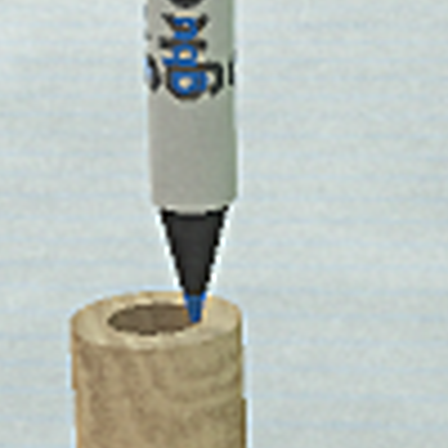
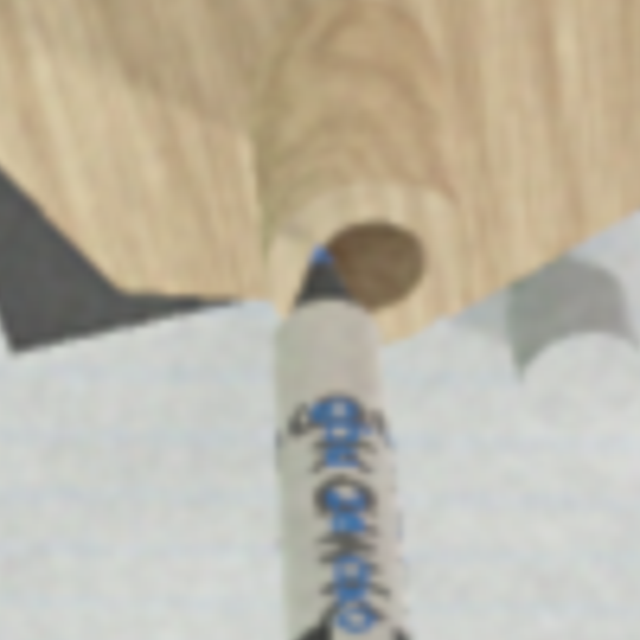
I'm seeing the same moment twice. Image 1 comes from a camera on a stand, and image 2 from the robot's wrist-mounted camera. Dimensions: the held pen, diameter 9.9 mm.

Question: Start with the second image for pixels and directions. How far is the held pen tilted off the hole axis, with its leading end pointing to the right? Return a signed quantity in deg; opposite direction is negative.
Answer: 1

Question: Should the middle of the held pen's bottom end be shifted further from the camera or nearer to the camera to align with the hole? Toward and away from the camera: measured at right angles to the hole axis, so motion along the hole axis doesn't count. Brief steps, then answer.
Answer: The second image: leading end at [318, 249], hole at [368, 268]
The first image: leading end at [195, 321], hole at [155, 318]
Let g be the gap along the axis, d the offset away from the second image's camera, and s the offset to the right in the second image
s ≈ -4.4 mm
In the second image it looks -2.6 mm out along the axis: 0.63 g + 0.77 d + 0.01 s = -2.6
In the first image it looks -0.5 mm out along the axis: 0.94 g + 0.33 d - 0.01 s = -0.5
Solving: g = 0.8 mm, d = -4.0 mm
Answer: Further

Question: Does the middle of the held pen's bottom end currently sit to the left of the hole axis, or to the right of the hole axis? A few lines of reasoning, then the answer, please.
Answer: Leading end at [318, 249], hole at [368, 268]
Gap along the axis ≈ 0.8 mm
Pushed straight in, it lands at [318, 244]
Its miss has a component of 46.9 px to the left
Scale that way ≈ 10.63 px/mm
Offset = 46.9 / 10.63 = 4.4 mm
Answer: Left

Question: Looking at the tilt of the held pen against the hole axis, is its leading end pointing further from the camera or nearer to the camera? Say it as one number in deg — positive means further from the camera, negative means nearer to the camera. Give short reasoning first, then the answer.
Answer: If it were straight, the held pen would be seen about 39° from end-on
It's seen about 34° from end-on
Its back end leans 39 - 34 = 5° nearer to the camera, so its leading end points further from the camera
Answer: 5
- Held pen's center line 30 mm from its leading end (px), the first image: [191, 74]
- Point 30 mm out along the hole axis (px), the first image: [142, 66]
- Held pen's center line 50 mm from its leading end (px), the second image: [345, 609]
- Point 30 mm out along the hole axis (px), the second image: [400, 487]
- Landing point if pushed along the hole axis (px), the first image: [195, 327]

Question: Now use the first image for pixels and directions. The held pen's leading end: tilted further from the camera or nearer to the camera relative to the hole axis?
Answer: Further

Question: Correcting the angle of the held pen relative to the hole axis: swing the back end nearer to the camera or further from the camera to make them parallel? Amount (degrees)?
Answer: Further, 5°

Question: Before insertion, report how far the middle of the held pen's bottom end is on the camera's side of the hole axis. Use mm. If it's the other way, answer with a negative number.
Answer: 3.8

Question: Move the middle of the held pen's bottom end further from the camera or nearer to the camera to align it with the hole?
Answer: Further
